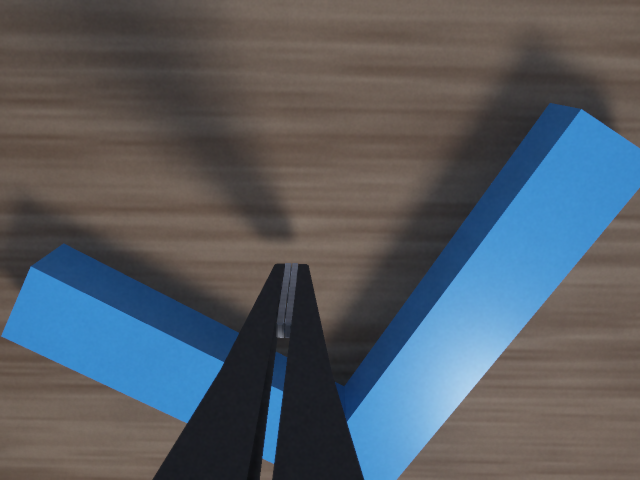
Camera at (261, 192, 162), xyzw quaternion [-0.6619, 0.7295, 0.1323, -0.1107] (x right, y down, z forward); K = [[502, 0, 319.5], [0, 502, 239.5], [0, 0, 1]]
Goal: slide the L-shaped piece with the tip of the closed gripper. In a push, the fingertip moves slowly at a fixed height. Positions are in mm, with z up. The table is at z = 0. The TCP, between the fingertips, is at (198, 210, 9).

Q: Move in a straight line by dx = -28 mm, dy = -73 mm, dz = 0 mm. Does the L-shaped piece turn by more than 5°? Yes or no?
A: Yes

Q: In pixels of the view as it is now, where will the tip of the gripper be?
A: (512, 325)

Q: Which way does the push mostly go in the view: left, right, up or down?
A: right

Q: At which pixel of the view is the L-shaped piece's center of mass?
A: (335, 341)

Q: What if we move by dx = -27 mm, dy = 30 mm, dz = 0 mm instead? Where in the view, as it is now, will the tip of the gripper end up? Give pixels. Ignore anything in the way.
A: (216, 347)

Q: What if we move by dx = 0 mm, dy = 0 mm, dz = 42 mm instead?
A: (281, 334)

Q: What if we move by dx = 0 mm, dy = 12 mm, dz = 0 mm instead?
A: (255, 272)

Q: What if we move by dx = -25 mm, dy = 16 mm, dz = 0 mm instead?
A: (256, 338)

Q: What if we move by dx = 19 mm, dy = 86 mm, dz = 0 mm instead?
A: (23, 239)
